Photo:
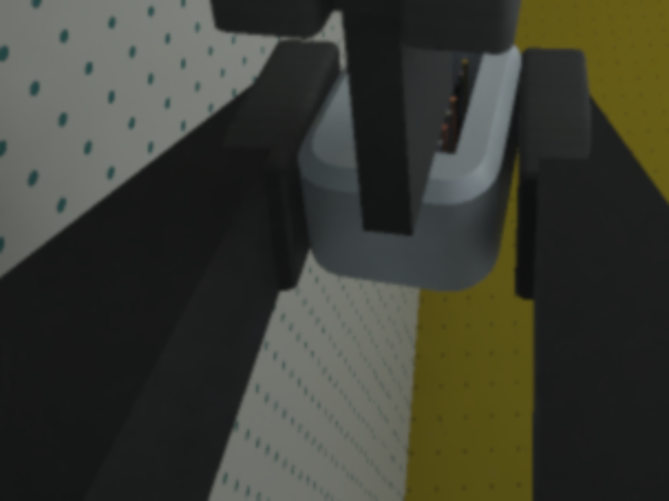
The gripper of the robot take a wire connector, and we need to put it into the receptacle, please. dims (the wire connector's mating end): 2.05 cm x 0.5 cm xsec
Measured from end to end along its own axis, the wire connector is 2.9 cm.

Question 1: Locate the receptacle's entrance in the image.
(452, 89)

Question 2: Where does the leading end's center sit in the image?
(413, 152)

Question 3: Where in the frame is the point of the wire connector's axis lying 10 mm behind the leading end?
(409, 82)

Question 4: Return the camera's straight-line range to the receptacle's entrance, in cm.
9.8 cm

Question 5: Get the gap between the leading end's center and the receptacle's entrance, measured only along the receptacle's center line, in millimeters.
4.2 mm

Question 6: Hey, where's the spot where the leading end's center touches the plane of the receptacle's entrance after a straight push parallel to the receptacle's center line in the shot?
(415, 180)

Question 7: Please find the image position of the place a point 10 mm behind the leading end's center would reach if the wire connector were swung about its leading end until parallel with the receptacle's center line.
(409, 82)

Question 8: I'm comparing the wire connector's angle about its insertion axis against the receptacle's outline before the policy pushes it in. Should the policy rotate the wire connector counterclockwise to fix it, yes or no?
No.

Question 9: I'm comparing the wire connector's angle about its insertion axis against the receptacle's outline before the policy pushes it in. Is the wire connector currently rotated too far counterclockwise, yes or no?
Yes.

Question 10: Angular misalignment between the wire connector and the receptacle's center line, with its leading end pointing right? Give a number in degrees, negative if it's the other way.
0

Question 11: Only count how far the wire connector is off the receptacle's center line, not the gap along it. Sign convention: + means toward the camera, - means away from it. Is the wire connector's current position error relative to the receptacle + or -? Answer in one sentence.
The error is +.

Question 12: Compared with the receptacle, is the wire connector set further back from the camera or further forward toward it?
Further forward
